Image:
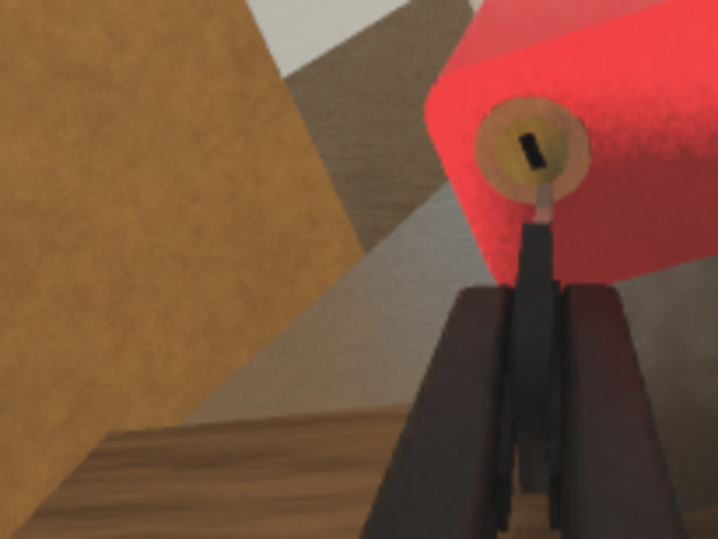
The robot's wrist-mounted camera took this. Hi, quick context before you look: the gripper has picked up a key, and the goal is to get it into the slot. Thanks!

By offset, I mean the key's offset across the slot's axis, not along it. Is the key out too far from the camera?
Yes
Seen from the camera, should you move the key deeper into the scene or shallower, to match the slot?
Shallower
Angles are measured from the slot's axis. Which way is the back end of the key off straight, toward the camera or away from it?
Toward the camera, by 6°.
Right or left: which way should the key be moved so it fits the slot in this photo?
left
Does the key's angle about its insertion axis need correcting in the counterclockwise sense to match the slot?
Yes.
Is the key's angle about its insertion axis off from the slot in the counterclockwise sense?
No.
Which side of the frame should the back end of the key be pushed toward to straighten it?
Left
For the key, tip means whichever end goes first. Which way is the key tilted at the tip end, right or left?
Left
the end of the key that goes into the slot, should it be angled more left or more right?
right
